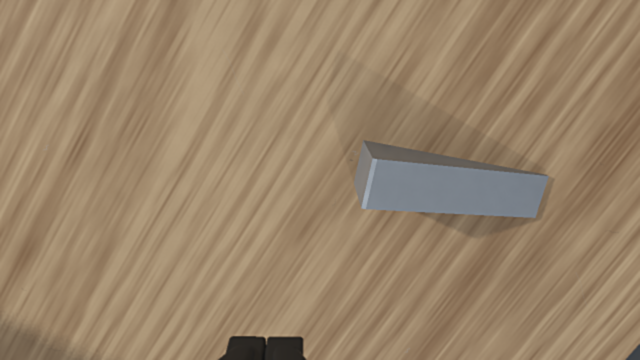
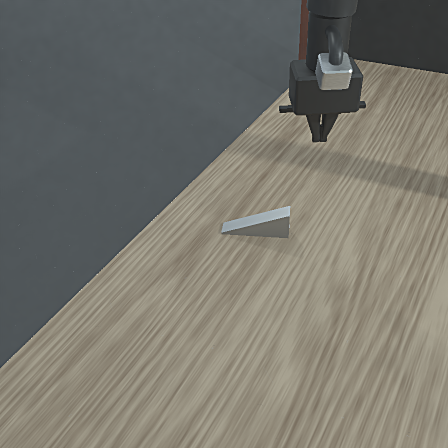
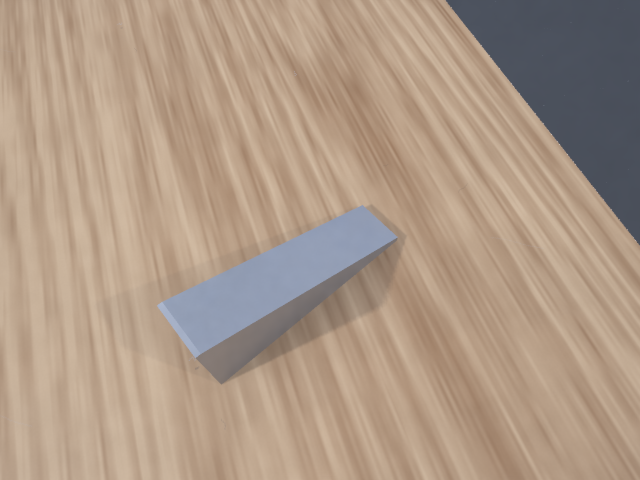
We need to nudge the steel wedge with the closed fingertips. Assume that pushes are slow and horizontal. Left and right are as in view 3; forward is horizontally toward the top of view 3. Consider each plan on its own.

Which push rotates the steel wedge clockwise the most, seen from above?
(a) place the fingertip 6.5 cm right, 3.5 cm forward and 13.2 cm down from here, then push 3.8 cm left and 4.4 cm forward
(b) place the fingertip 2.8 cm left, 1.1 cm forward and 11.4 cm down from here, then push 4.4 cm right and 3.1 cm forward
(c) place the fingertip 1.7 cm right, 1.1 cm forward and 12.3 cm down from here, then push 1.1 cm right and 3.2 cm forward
(c)
